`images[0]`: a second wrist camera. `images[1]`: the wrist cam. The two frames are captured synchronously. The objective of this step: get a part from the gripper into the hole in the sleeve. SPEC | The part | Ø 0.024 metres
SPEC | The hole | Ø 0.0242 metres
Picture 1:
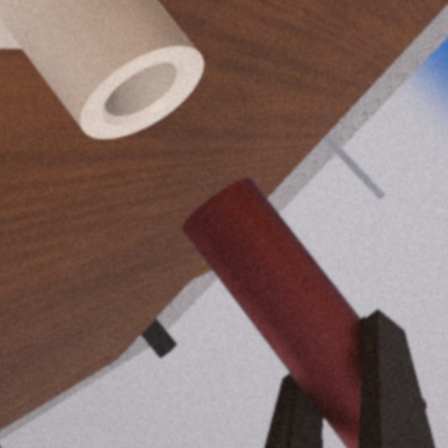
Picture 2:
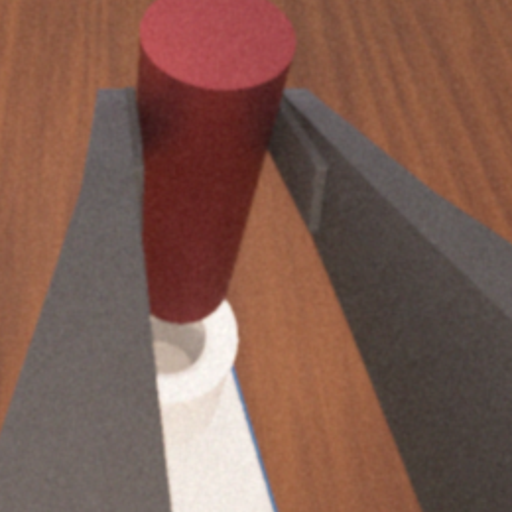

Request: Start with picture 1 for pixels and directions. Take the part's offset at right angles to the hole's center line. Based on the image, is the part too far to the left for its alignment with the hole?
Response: Yes

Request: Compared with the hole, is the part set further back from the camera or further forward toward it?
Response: Further forward

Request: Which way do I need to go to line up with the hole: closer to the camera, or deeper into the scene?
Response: Deeper into the scene.

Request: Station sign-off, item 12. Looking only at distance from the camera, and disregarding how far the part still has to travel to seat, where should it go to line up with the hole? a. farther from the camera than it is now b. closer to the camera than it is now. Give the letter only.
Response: a
